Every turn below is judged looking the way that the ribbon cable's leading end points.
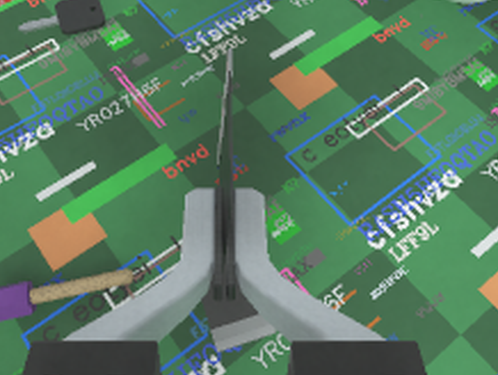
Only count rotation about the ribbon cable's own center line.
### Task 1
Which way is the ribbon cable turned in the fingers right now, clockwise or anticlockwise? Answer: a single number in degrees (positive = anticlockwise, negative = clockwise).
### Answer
-4.8
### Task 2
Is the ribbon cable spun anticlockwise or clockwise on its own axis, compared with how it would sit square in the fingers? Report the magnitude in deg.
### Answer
Clockwise, 4.8°
